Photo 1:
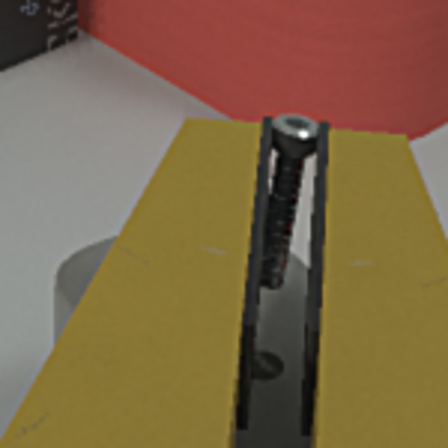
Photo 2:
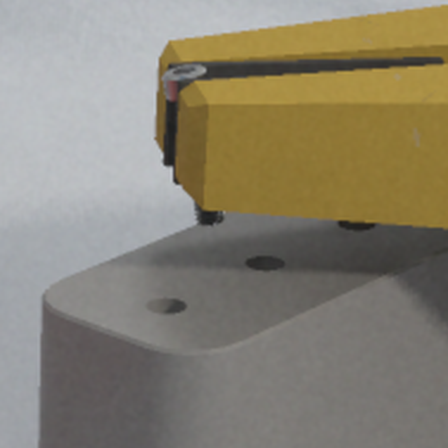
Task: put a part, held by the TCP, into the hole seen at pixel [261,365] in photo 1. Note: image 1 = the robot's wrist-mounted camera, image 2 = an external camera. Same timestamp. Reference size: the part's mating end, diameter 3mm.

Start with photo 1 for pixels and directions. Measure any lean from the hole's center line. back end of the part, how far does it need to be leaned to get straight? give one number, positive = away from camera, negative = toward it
-10°
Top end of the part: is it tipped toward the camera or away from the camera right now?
away
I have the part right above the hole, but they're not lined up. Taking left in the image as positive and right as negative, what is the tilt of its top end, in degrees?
-6°
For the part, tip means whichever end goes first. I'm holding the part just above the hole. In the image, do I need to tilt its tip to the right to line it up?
Yes
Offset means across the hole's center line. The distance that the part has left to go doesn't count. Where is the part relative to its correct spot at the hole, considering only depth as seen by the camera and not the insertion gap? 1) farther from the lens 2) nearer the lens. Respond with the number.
1
